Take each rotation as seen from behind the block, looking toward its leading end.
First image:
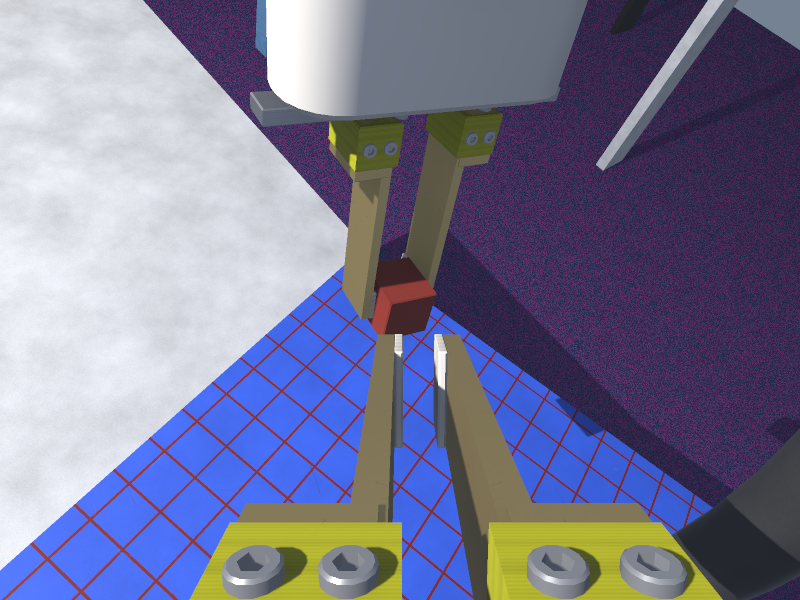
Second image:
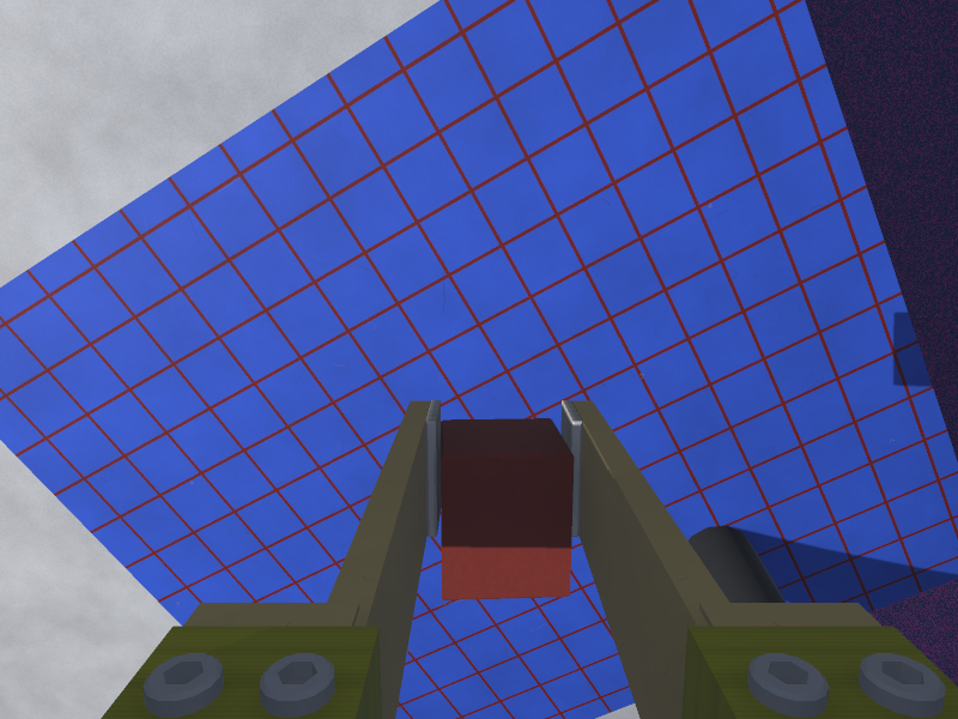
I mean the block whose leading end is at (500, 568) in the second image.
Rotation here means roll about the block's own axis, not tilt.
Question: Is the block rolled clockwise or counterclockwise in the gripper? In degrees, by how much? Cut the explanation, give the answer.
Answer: 3.1° counterclockwise
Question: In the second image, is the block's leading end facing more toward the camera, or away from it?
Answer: Away
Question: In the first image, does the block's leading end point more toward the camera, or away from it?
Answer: Toward
